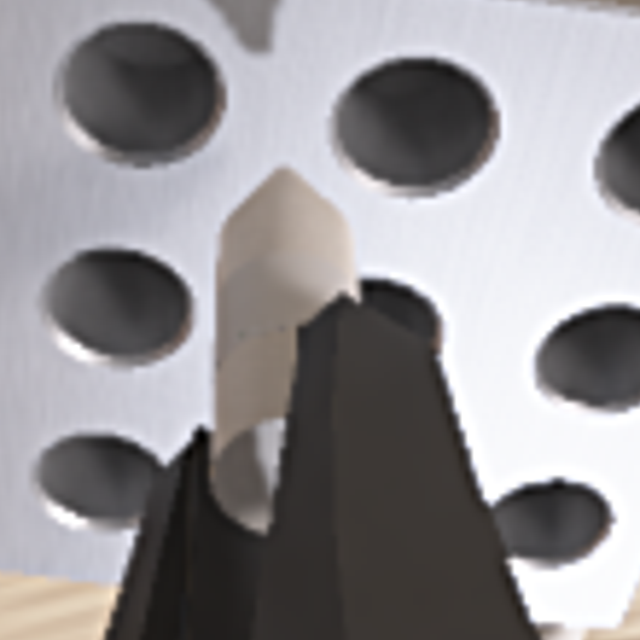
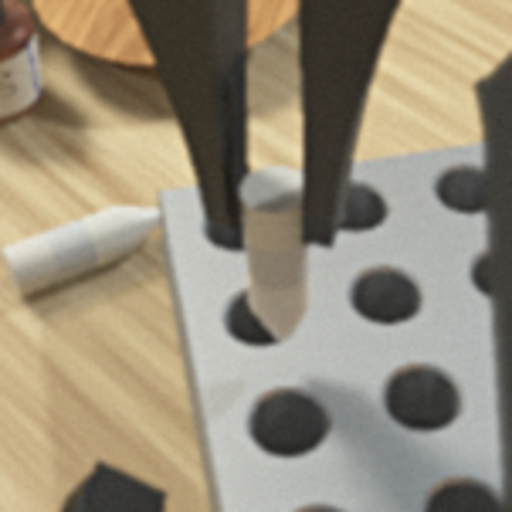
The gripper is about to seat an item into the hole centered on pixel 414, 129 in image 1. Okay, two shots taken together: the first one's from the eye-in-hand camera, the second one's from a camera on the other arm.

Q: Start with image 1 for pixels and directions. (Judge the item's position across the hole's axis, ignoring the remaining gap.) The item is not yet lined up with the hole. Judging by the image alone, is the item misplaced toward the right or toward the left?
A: Toward the left
